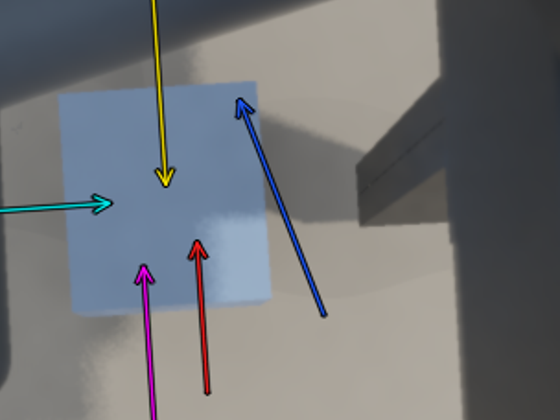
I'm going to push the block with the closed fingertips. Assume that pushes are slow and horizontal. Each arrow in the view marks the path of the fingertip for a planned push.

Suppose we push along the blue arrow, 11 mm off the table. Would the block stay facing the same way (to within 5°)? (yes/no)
no
